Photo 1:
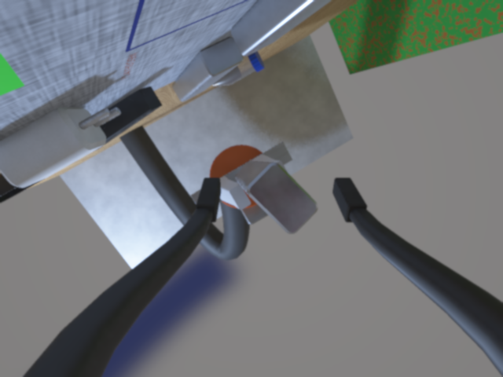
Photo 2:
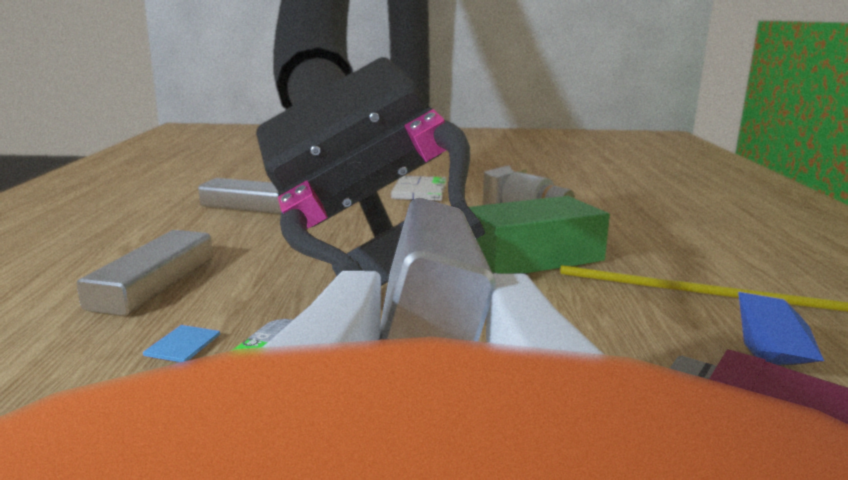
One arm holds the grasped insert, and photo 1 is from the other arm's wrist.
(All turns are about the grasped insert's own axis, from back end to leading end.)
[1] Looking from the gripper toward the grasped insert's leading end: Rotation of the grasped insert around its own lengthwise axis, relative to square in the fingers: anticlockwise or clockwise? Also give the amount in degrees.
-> clockwise, 15°

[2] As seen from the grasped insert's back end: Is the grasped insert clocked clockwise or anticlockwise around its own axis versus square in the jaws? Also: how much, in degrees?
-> clockwise, 15°

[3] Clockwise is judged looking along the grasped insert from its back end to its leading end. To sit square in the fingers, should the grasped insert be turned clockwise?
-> no

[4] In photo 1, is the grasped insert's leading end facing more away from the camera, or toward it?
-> toward

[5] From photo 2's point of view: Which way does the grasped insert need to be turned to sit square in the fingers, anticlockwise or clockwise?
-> anticlockwise
